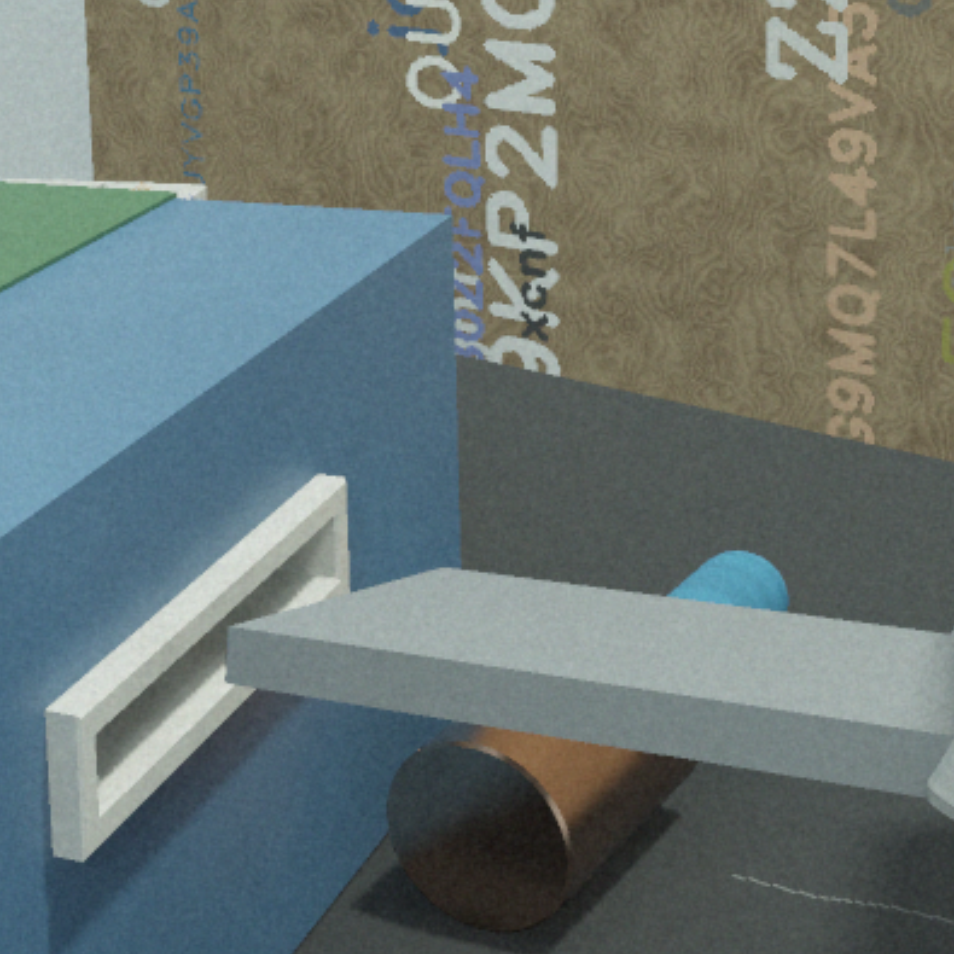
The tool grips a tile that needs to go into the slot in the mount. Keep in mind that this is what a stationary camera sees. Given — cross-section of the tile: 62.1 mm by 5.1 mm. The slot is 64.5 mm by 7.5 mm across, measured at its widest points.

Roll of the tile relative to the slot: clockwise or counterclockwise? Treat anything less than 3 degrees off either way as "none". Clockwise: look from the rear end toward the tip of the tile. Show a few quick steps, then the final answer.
Across its tip, its midline runs from (342, 644) to (345, 593)
Matched to the slot, that would run from (344, 642) to (343, 594)
So it's rolled about 15° clockwise
Answer: Clockwise

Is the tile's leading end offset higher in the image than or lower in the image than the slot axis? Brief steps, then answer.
Tip at (344, 619), slot at (230, 649)
Gap along the axis ≈ 13.8 mm
Pushed straight in, it lands at (216, 600)
Its miss has a component of 46.8 px up in the image
Scale that way ≈ 9.72 px/mm
Offset = 46.8 / 9.72 = 4.8 mm
Answer: Higher

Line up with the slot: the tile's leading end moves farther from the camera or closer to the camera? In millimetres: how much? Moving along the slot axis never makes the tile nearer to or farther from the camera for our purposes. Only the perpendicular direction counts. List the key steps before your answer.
Tip at (344, 619), slot at (230, 649)
Gap along the axis ≈ 13.8 mm
Pushed straight in, it lands at (216, 600)
Its miss has a component of 19.9 px closer to the camera
Scale that way ≈ 3.59 px/mm
Offset = 19.9 / 3.59 = 5.5 mm
Answer: 5.5 mm farther

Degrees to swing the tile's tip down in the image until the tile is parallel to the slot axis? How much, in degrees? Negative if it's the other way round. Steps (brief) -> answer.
Tip at (344, 619)
50 mm back along its center line: (868, 695)
If it were straight, that would be at (868, 695)
The difference has a component of 0.0 px up in the image
At about 11.16 px/mm, that's 0.0 / 11.16 = 0.0 mm
Its rear end leans asin(0.0 / 50) = 0° that way
Answer: 0

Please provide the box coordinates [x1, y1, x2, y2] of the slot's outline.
[97, 517, 339, 811]

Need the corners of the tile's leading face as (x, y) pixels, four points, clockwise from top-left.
(227, 626), (441, 566), (439, 613), (223, 682)

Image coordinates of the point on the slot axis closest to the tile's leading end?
(356, 669)
